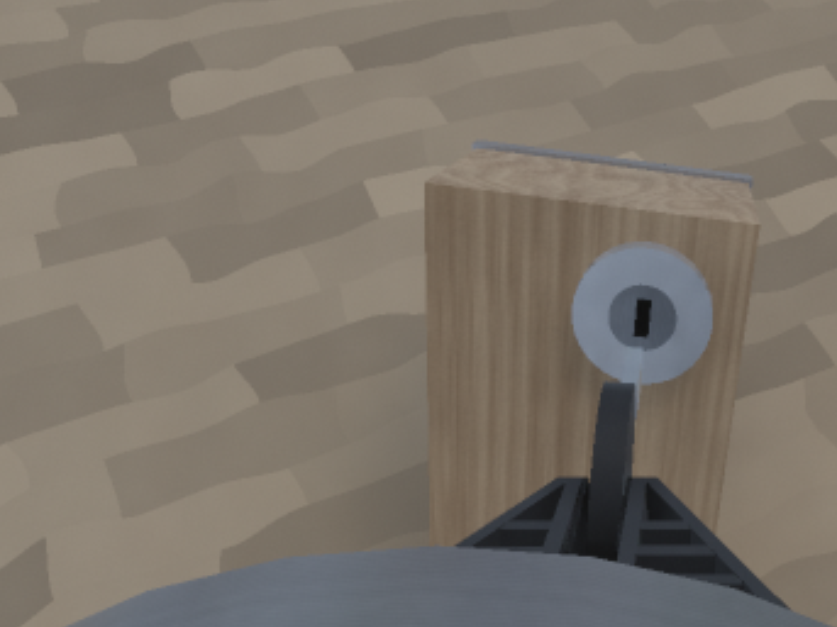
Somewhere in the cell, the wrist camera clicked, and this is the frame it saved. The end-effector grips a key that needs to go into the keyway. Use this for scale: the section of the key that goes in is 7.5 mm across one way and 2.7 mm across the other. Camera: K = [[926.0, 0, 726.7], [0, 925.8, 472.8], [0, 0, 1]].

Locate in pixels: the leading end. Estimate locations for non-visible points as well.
[634, 361]
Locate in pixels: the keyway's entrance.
[642, 318]
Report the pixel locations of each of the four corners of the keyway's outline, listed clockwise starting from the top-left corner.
[636, 298], [651, 300], [648, 337], [633, 336]
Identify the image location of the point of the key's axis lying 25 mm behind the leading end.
[624, 421]
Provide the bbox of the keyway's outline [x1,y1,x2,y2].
[633, 298, 651, 337]
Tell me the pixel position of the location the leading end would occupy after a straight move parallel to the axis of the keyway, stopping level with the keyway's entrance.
[643, 310]
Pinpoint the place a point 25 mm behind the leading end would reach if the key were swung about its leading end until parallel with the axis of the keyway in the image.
[624, 421]
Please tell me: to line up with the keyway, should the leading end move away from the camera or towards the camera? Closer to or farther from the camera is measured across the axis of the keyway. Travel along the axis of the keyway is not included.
Away
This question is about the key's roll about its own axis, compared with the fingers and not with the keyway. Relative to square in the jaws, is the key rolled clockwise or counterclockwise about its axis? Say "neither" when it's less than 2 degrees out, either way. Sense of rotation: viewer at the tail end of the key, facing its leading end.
Clockwise
